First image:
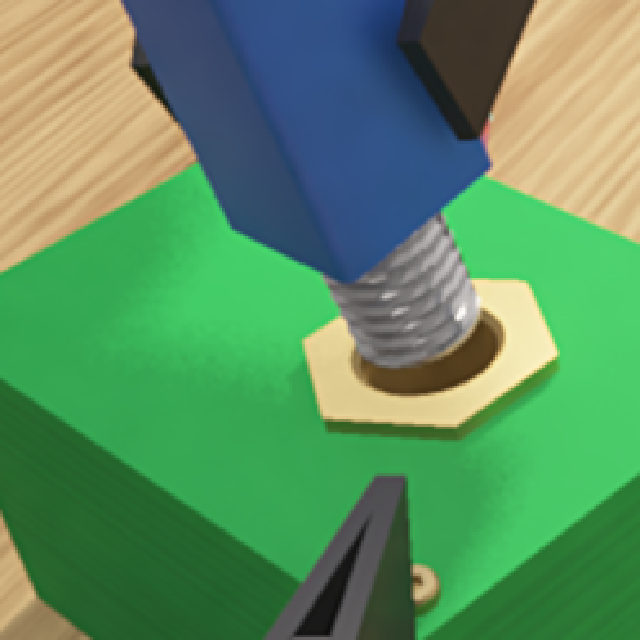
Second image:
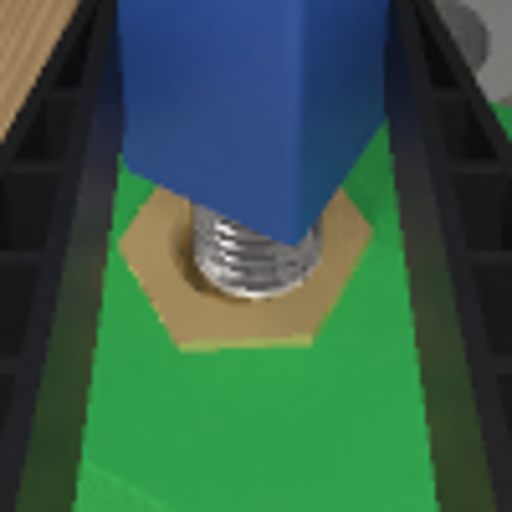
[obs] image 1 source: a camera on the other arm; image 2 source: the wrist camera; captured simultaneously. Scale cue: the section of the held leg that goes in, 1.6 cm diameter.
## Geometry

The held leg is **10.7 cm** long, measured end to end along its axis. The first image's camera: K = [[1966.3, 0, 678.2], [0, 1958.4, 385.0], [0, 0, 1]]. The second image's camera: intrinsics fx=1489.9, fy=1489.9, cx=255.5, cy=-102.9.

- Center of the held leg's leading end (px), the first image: (419, 325)
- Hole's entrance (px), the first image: (428, 347)
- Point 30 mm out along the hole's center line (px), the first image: (374, 127)
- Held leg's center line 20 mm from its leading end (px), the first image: (360, 195)
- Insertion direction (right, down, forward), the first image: [0.11, 0.78, 0.61]
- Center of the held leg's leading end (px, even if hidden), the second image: (257, 247)
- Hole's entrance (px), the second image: (244, 236)
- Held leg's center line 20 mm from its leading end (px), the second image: (257, 138)
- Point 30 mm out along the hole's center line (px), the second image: (214, 93)
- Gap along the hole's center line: 1.3 mm
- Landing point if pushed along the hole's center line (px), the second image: (258, 253)
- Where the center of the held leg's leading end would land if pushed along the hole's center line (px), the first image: (421, 334)

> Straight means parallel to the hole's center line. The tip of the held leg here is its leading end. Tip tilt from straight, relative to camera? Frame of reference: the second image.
6° toward the camera.

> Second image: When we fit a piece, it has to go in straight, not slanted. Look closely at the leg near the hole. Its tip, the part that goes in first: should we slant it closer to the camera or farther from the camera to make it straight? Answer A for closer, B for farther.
B

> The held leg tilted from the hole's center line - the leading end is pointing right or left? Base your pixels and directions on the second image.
Left

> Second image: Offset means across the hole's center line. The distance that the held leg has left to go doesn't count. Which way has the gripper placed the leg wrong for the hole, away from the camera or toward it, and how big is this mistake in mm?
Toward the camera, 2.8 mm.

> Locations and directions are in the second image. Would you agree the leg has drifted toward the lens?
Yes
